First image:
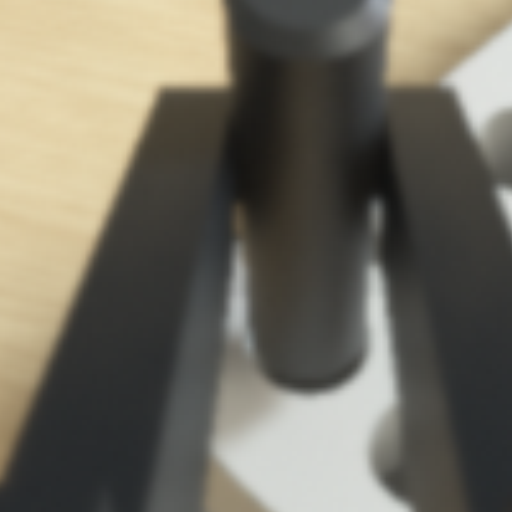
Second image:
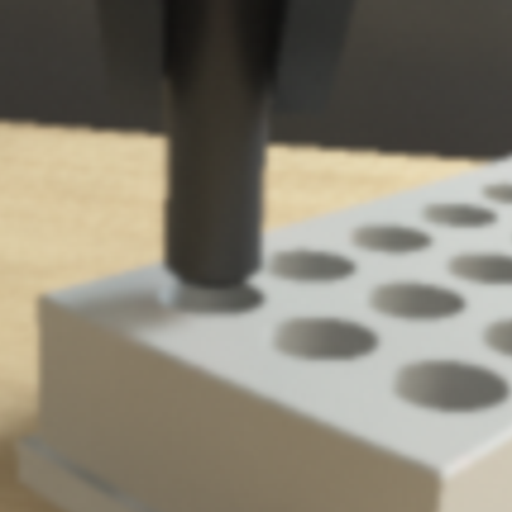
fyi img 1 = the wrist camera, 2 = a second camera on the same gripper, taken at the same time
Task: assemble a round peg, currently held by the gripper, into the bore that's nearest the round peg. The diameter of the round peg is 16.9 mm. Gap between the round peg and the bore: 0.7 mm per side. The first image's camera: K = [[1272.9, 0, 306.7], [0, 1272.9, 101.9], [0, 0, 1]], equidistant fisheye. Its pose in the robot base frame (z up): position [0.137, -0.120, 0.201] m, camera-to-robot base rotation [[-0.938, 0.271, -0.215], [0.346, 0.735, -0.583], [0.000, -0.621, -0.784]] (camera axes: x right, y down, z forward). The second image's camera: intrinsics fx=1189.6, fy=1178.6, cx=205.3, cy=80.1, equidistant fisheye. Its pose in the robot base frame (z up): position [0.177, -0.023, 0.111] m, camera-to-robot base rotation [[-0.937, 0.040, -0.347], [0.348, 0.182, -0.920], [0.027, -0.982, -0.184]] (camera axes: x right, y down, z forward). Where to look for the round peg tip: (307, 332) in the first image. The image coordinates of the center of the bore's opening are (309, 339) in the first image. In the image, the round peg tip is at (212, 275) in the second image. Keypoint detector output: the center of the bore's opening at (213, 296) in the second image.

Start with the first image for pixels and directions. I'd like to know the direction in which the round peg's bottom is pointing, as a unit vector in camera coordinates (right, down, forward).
[0.00, 0.62, 0.78]
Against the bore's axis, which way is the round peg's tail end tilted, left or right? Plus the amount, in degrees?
0°
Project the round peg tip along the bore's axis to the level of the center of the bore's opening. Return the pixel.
(307, 346)
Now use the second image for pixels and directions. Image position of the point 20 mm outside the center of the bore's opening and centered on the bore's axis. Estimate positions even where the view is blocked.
(216, 185)
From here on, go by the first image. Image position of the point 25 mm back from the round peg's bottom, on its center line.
(307, 238)
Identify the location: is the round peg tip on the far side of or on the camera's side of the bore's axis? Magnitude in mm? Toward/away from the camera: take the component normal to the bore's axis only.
1.1 mm to the camera's side
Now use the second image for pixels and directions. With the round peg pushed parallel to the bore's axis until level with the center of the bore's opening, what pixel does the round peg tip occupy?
(211, 298)
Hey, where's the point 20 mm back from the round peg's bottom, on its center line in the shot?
(215, 162)
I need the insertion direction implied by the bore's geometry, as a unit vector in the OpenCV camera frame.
[-0.03, 0.98, 0.18]
